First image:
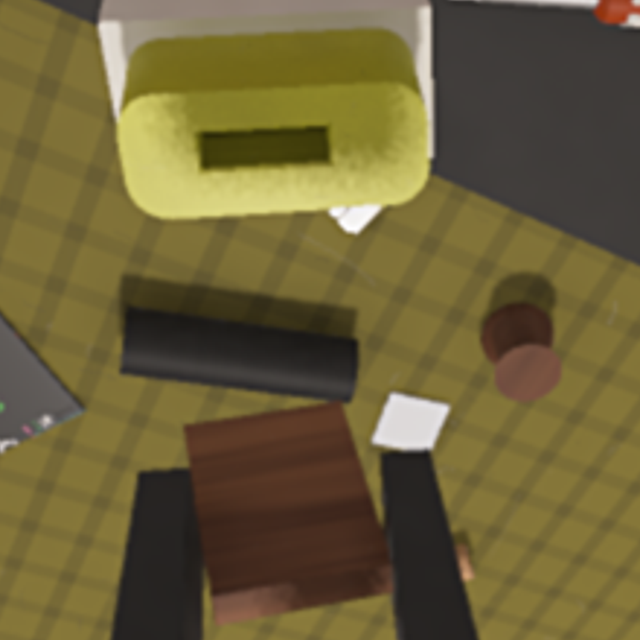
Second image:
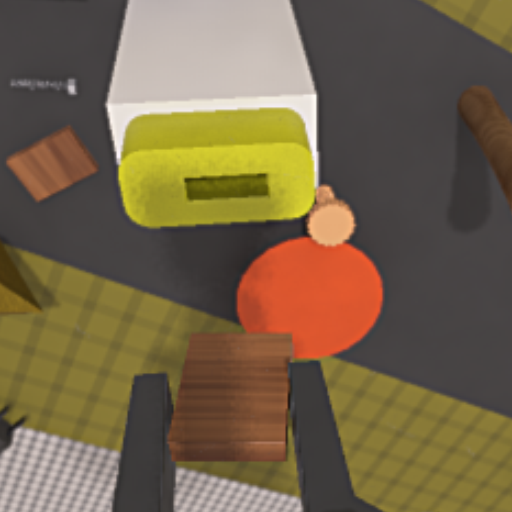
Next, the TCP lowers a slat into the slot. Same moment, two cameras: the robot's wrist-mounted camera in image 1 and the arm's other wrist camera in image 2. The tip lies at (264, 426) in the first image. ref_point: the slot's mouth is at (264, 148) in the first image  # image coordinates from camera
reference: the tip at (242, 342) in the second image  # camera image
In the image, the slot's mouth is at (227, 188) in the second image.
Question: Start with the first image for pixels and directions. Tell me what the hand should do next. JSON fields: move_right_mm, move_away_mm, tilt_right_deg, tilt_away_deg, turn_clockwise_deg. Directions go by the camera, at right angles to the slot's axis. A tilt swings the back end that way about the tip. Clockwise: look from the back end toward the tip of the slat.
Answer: {"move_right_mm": 1.4, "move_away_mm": -3.6, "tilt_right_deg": -7, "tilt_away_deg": 1, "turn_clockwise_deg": 0}

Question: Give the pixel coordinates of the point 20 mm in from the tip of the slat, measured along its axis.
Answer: (285, 512)

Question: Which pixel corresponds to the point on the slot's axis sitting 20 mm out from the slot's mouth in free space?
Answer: (266, 196)

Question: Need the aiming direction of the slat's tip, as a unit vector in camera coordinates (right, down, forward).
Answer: [-0.25, -0.65, 0.72]

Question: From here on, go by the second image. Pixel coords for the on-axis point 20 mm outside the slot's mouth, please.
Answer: (228, 219)

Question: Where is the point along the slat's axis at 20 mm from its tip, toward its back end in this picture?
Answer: (234, 398)

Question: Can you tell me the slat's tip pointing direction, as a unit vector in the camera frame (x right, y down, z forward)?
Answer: [0.00, -0.68, 0.74]

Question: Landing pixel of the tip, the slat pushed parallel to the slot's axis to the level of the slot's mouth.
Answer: (231, 177)

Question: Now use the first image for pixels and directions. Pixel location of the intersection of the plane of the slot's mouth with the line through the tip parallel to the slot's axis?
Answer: (257, 165)

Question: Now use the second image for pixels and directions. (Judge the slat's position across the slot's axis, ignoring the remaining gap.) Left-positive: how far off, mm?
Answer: -1.6 mm

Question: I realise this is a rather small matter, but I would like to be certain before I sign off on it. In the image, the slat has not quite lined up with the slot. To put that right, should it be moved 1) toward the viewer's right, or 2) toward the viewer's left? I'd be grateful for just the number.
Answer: 2
